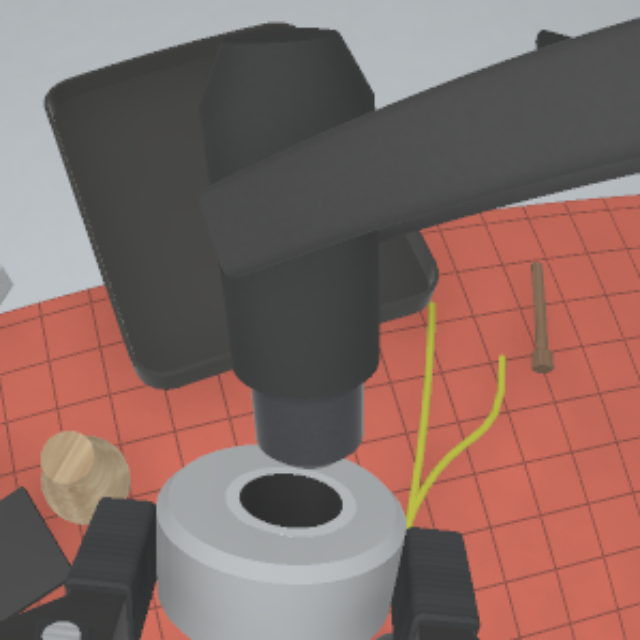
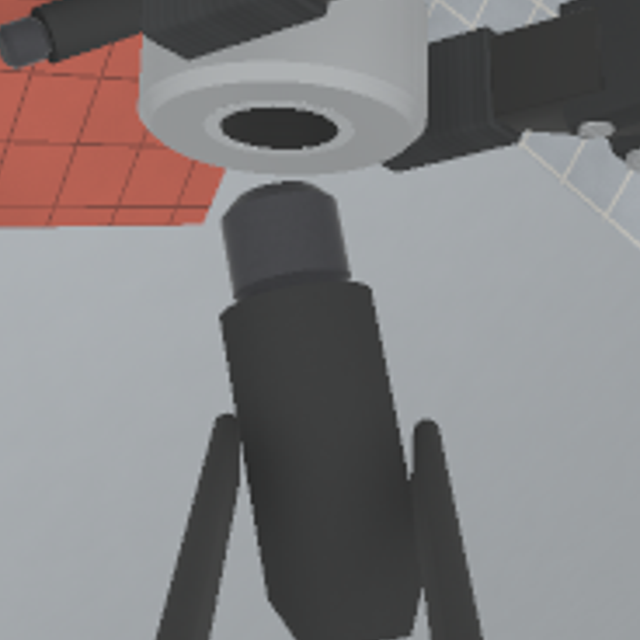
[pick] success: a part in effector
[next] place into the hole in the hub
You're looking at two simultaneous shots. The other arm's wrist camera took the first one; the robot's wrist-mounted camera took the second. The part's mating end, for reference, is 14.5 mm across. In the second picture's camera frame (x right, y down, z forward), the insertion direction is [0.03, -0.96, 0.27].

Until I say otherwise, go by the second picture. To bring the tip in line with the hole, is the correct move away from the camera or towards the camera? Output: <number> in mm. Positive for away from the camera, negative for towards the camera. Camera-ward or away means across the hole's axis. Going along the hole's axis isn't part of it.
+2.3
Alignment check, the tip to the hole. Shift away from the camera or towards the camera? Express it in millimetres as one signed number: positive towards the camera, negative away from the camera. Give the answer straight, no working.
-2.3
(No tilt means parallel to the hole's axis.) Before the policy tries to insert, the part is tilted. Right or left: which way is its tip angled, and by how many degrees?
Left, 12 degrees
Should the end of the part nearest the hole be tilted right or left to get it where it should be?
right
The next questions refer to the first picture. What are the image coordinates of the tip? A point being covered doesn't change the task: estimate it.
(310,446)
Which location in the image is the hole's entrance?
(291,499)
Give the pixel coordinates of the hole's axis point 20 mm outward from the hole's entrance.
(303,371)
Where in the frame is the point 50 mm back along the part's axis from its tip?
(284,74)
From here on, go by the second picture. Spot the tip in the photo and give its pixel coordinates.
(275,195)
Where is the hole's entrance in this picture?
(279,128)
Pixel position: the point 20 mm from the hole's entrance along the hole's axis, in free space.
(272,281)
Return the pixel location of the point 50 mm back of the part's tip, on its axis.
(351,606)
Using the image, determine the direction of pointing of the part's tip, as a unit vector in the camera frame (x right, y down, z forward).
[-0.18, -0.95, 0.26]
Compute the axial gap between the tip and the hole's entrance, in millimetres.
9.6 mm
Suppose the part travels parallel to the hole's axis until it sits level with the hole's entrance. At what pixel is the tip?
(278,122)
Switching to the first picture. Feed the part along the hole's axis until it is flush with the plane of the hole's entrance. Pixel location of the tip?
(303,505)
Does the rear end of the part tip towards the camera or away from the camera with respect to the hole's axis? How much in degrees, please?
Towards, 10°
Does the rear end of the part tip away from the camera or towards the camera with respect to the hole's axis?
Towards
